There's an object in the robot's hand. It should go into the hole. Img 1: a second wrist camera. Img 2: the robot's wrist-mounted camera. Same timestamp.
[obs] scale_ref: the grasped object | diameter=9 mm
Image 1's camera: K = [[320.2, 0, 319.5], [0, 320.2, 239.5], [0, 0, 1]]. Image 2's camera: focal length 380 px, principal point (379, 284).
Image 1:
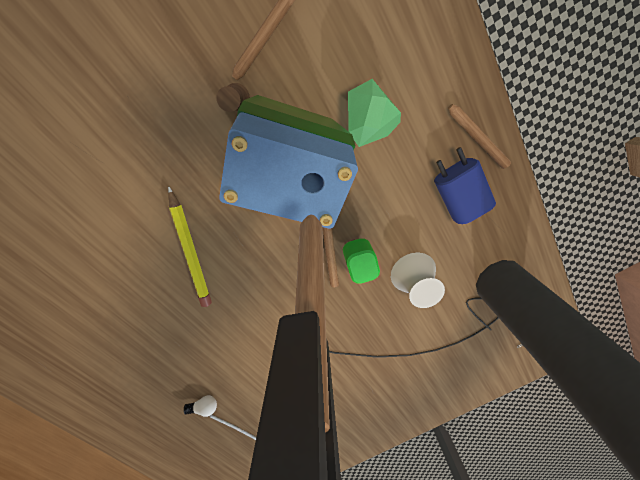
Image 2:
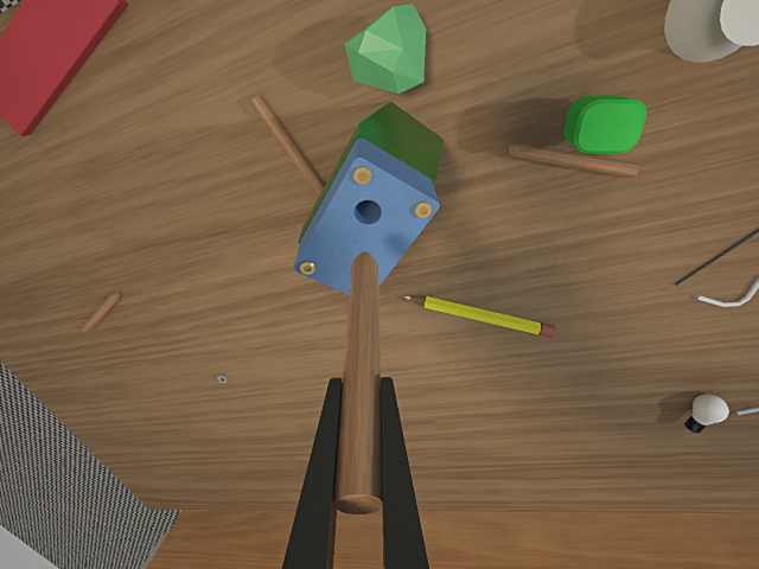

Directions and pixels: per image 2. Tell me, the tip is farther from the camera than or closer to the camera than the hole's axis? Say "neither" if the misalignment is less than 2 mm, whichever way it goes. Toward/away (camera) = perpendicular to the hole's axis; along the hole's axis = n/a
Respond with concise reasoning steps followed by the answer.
Image 2: tip at (364, 257), hole at (367, 212)
Image 1: tip at (311, 219), hole at (312, 183)
Let g be the gap along the axis, d the offset away from image 2's camera, and s the offset to the right in image 2
s ≈ -0.9 mm
In image 2 it looks 15.1 mm out along the axis: 0.47 g + 0.88 d + 0.01 s = 15.1
In image 1 it looks -0.7 mm across the axis (right is positive): -0.98 d + 0.21 s = -0.7
Solving: g = 31.2 mm, d = 0.5 mm
=> neither
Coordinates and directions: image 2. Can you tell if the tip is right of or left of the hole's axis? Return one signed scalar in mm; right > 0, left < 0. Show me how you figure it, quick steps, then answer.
Tip at (364, 257), hole at (367, 212)
Gap along the axis ≈ 31.4 mm
Pushed straight in, it lands at (365, 214)
Its miss has a component of 2.1 px left
Scale that way ≈ 2.45 px/mm
Offset = 2.1 / 2.45 = 0.9 mm
=> -0.9
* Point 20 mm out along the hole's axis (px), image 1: (312, 205)
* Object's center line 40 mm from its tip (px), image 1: (310, 293)
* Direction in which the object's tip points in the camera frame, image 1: [-0.01, -0.63, 0.78]
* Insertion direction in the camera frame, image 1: [-0.02, -0.63, 0.78]
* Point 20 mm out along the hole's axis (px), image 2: (367, 238)
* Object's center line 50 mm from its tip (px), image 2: (361, 375)
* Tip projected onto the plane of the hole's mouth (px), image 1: (311, 182)
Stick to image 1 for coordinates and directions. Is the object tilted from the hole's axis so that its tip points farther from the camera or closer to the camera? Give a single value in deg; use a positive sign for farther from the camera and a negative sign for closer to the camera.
0
